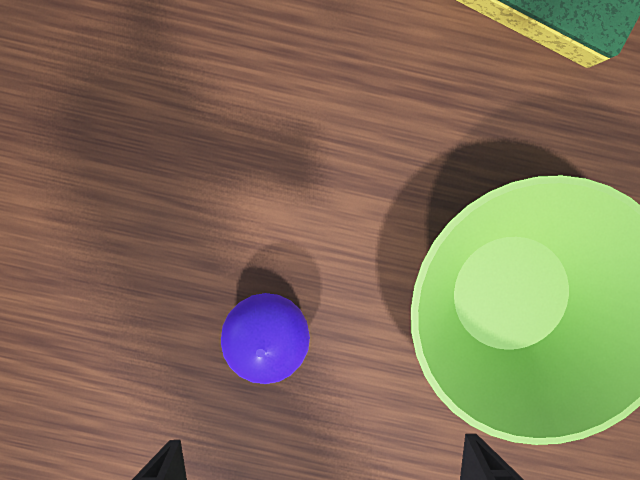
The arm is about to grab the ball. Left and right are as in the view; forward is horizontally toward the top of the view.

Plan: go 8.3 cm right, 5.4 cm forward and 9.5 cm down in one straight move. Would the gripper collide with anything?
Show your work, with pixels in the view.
Path of the gripper's tip: [323, 462] to [514, 214]
Height above the table: 16.5 cm to 7.0 cm
Nothing is in the way.
Answer: No
